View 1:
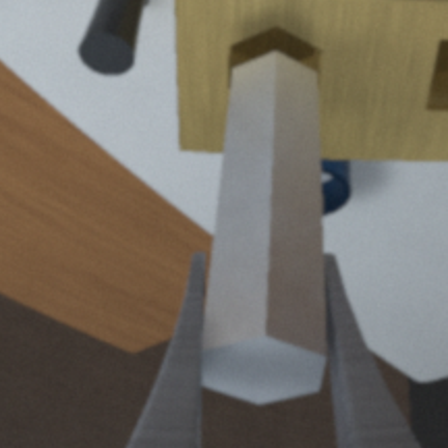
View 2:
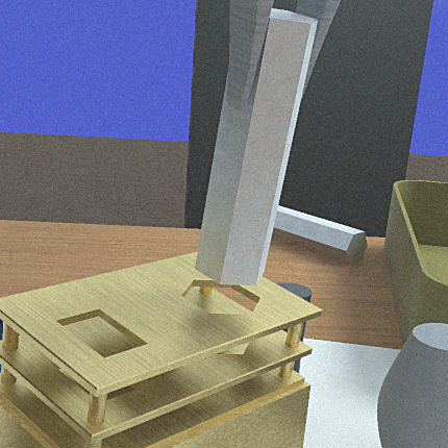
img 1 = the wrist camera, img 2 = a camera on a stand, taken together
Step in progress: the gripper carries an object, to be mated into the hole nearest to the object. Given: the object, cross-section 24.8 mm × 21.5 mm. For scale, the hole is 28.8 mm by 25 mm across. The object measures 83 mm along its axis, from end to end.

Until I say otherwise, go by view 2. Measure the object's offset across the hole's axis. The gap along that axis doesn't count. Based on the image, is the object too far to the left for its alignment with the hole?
No
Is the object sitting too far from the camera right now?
No
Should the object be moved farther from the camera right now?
Yes
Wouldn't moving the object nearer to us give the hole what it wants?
No
